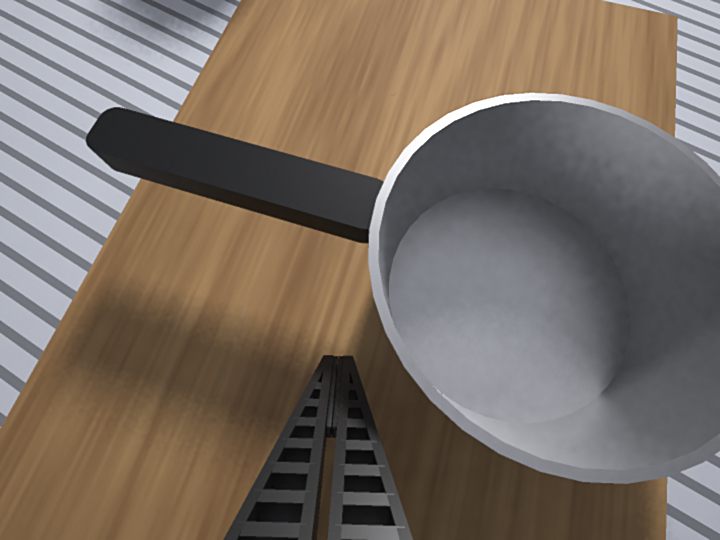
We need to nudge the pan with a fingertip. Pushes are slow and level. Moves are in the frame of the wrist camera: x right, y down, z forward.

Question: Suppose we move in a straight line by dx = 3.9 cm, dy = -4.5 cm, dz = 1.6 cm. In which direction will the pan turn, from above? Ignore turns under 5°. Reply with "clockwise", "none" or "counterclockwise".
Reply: clockwise
